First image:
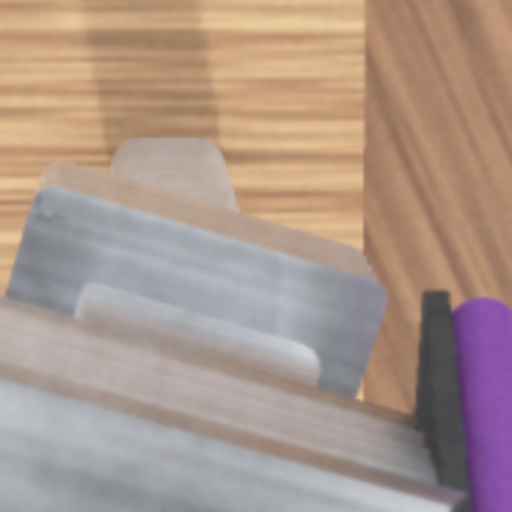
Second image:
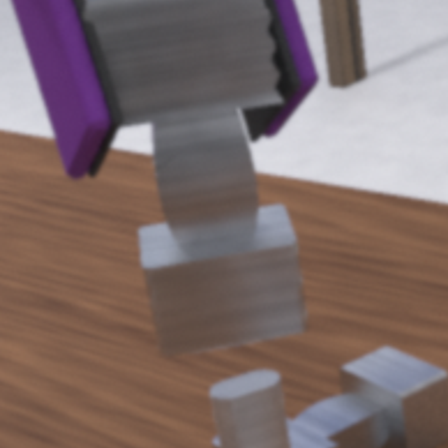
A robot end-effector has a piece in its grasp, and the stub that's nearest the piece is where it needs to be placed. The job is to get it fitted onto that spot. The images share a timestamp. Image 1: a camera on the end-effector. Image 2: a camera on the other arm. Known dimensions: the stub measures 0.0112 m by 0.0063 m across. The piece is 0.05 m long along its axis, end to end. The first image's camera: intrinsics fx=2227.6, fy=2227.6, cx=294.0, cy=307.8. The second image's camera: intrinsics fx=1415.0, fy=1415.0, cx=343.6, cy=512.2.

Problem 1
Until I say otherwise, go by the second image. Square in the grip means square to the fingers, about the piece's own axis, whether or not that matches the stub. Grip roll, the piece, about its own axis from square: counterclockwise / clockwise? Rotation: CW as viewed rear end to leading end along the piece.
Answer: clockwise
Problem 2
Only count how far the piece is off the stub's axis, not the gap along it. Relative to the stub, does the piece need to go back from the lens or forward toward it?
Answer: Forward toward the lens, 2.2 mm.
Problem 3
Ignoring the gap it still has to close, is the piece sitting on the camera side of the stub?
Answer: No
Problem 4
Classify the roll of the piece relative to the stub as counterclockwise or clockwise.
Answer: clockwise
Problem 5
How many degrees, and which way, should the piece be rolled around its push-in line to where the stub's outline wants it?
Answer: 17° counterclockwise.
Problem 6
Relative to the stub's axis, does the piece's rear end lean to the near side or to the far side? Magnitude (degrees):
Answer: 0°
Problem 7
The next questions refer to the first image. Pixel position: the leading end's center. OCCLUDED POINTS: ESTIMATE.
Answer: (173, 326)
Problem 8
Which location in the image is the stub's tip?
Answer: (174, 269)
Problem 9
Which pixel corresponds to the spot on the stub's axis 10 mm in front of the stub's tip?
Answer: (176, 294)
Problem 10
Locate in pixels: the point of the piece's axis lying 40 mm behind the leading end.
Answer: (181, 479)
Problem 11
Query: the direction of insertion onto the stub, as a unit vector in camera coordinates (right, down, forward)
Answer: [-0.06, -0.18, 0.98]
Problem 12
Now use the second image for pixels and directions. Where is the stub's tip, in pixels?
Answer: (244, 384)
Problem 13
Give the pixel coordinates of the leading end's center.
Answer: (230, 322)
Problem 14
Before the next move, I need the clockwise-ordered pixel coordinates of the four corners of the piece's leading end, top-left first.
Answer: (155, 312), (295, 289), (310, 333), (160, 359)
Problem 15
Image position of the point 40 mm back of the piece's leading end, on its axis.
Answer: (184, 53)
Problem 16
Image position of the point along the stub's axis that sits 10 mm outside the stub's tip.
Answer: (234, 324)
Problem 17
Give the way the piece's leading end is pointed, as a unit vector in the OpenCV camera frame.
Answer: [0.12, 0.84, 0.53]
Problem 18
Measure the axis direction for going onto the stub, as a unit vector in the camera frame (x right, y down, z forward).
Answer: [0.12, 0.84, 0.53]
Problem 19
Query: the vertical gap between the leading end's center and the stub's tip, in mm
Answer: 9.4 mm
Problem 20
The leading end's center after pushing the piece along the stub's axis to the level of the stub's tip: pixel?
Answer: (240, 378)
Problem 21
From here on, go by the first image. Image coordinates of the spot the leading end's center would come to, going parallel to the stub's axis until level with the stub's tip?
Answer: (171, 301)
